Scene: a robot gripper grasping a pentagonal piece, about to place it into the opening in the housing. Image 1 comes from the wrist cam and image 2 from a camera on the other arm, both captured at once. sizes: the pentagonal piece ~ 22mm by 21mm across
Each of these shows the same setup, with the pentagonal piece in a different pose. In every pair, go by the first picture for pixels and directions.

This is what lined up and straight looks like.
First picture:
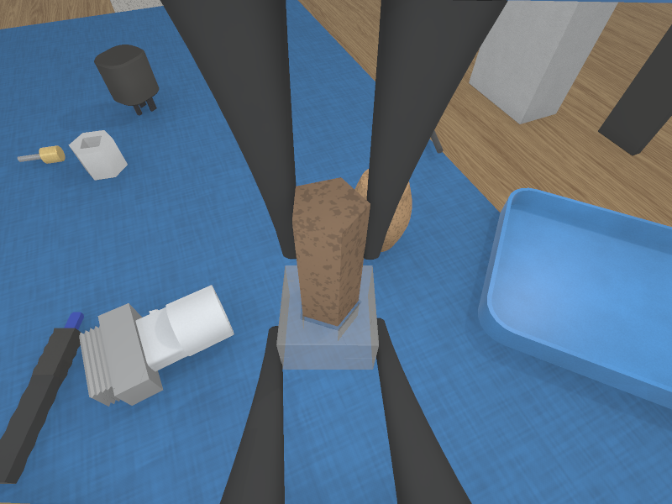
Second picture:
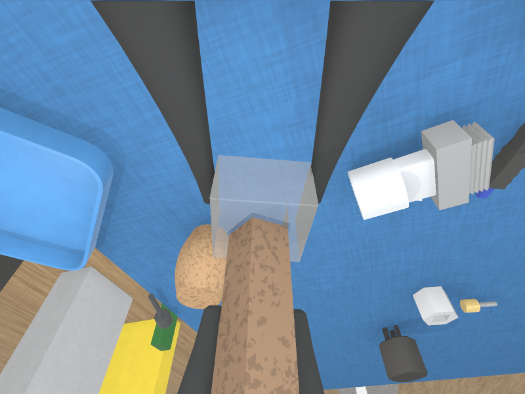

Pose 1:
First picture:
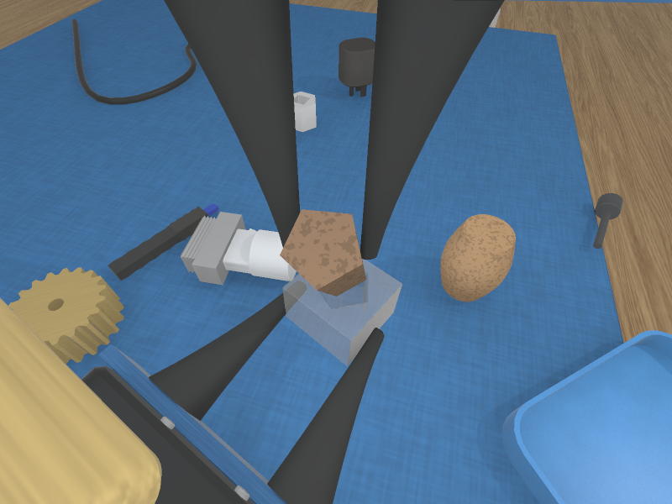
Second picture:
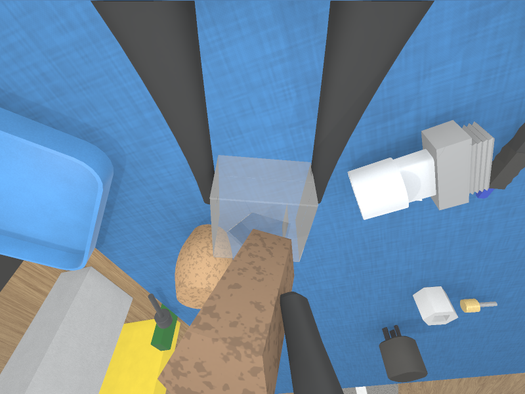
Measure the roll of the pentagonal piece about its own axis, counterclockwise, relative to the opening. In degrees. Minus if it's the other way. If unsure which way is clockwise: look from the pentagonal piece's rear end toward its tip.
14

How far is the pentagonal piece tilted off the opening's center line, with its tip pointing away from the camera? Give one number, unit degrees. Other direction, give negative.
32

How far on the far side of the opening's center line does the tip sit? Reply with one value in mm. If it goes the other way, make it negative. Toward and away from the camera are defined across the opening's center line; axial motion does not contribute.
1.2
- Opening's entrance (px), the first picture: (343, 285)

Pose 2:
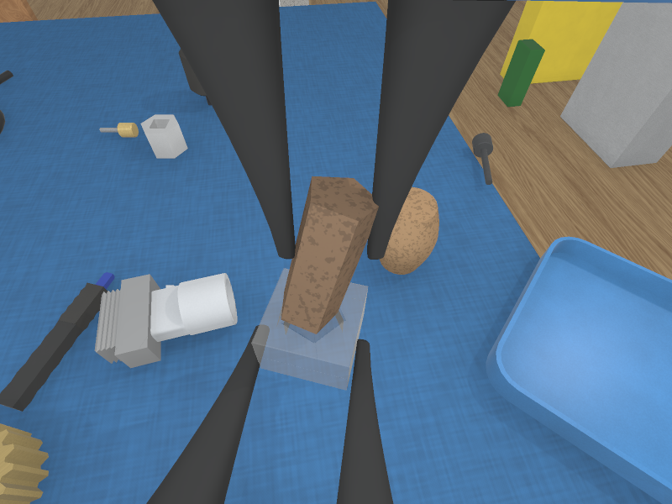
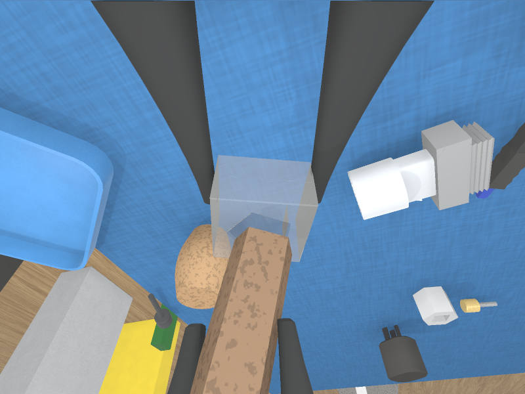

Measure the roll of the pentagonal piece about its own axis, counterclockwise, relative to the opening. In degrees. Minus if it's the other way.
14

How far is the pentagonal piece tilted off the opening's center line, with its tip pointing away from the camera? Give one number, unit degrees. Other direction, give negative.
-7

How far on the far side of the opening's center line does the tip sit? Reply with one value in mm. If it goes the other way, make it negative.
-1.1
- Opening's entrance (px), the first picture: (313, 312)

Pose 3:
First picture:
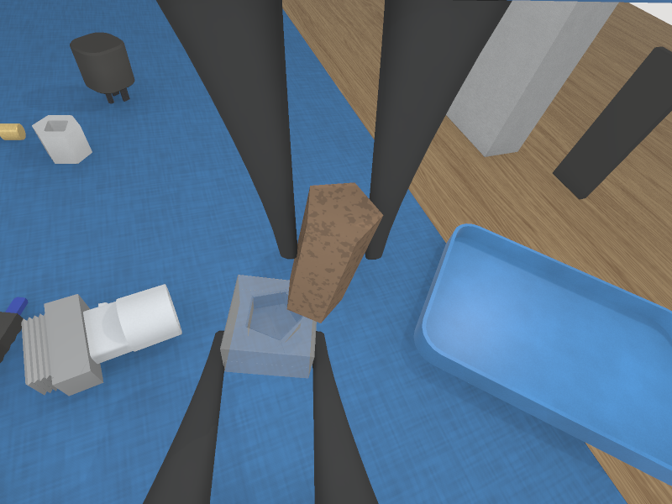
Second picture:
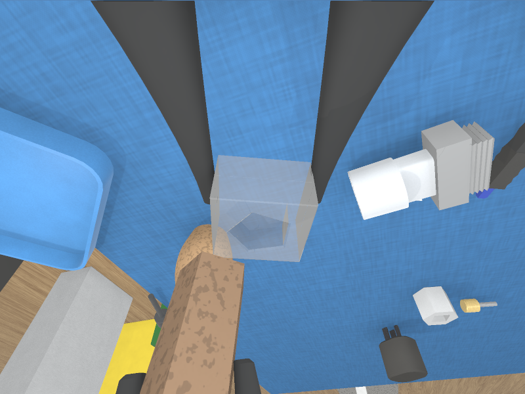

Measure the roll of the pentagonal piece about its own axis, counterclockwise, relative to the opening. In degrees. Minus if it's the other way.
1

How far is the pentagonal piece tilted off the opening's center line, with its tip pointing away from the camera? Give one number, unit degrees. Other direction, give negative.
4

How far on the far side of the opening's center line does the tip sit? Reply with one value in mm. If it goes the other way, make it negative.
-0.9
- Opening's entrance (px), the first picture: (273, 312)

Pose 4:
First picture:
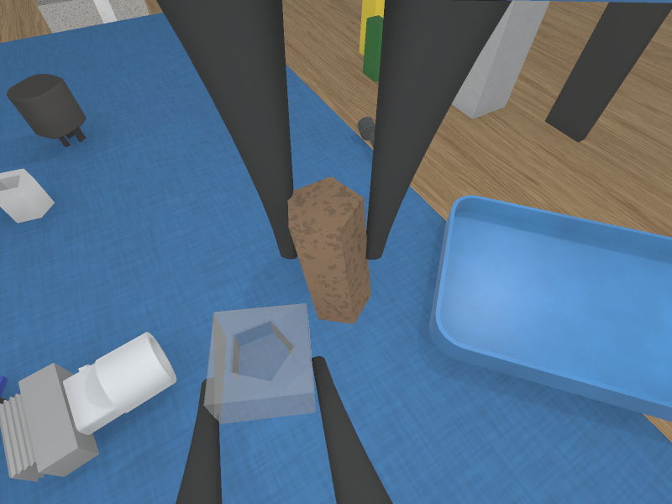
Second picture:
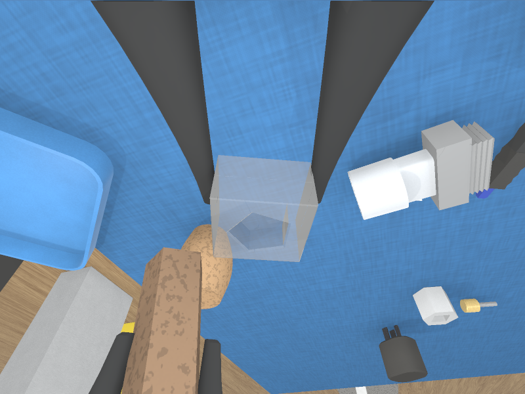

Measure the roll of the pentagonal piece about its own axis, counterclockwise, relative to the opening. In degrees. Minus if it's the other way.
-1

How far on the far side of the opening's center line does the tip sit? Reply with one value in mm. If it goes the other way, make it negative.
12.3
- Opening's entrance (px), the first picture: (260, 349)
